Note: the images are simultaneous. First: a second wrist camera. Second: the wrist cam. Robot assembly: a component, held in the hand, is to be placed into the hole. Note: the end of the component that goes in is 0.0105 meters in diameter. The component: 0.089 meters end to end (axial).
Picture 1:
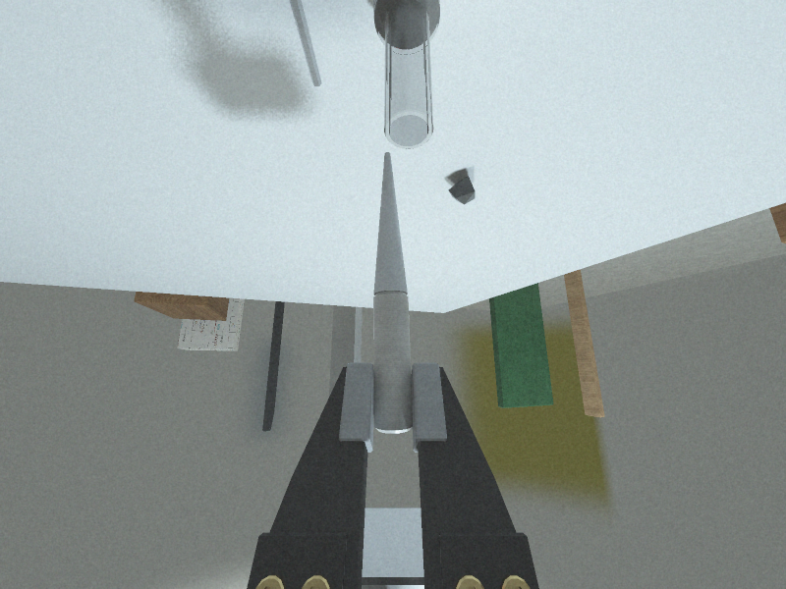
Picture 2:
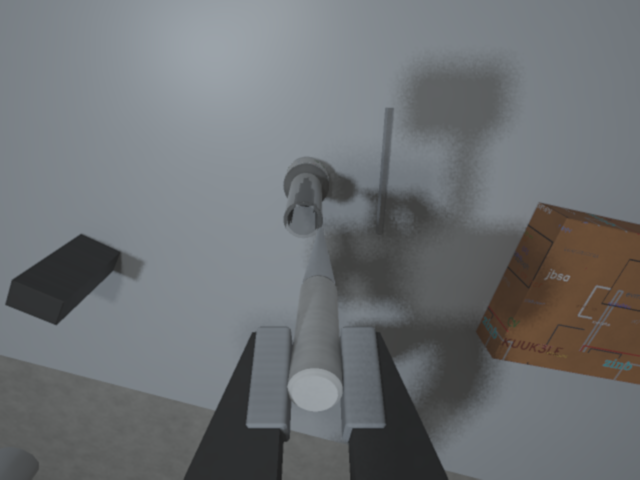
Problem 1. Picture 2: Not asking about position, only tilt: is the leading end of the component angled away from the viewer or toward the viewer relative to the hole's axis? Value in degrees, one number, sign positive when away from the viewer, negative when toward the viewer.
2

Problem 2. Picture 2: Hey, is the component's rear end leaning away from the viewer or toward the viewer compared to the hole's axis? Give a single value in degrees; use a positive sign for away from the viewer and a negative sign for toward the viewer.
-2

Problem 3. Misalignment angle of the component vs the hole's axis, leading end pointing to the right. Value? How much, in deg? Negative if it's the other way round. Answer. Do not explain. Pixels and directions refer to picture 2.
1

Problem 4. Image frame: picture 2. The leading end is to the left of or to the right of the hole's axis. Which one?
right

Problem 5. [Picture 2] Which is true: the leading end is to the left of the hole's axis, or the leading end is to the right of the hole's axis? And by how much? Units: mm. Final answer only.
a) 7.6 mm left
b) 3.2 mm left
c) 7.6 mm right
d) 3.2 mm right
c

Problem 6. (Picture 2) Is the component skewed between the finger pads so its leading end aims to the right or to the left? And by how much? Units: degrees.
right, 1°
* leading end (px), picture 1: (387, 154)
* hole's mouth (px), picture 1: (408, 131)
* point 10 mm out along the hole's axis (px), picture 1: (409, 155)
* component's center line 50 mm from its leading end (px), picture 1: (390, 294)
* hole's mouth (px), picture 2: (303, 220)
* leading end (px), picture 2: (320, 229)
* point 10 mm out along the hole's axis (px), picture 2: (302, 229)
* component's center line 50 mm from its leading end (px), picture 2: (318, 291)
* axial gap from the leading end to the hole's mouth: 9.8 mm
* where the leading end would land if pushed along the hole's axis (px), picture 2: (320, 221)
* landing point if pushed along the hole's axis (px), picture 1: (387, 130)
